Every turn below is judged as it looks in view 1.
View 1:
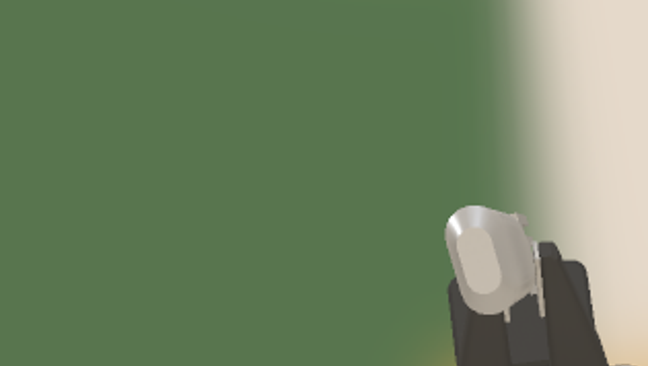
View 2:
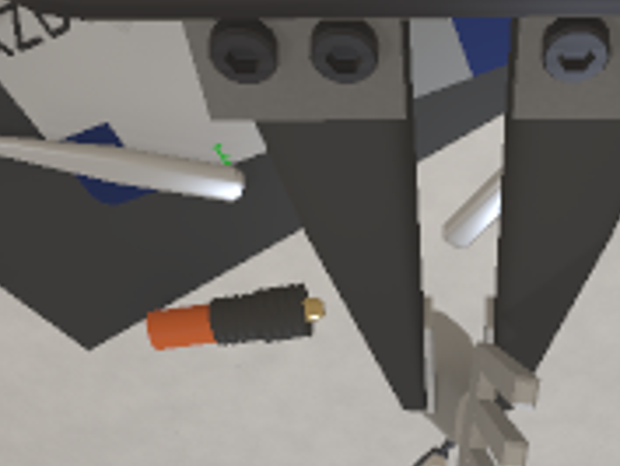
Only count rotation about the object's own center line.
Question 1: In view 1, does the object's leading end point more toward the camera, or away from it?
toward
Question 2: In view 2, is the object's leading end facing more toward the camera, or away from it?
away
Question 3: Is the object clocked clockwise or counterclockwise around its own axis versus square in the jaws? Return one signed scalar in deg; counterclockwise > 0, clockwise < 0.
8.6
